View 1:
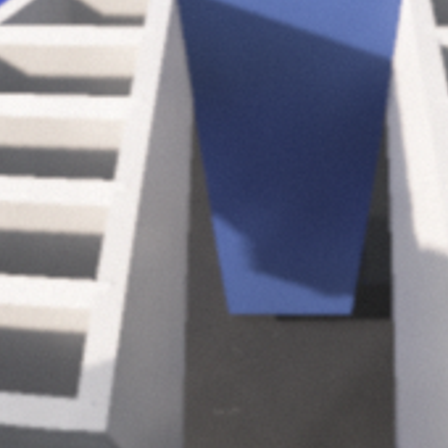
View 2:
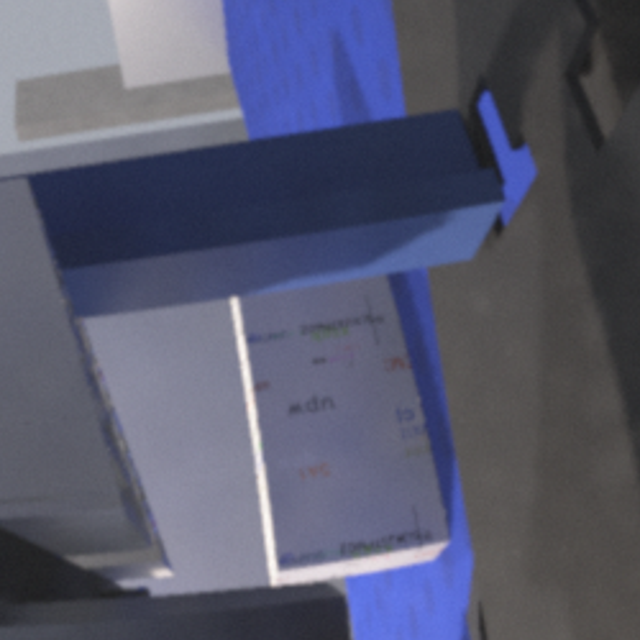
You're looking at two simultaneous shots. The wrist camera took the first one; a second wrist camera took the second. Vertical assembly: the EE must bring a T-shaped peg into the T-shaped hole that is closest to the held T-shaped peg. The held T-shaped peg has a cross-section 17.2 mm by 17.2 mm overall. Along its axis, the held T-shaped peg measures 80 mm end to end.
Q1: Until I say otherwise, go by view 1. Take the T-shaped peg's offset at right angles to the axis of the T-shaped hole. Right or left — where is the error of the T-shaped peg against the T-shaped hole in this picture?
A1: Left
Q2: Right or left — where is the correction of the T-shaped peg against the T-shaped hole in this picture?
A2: Right
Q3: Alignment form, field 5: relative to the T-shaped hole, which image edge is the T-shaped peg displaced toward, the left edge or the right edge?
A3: Left edge
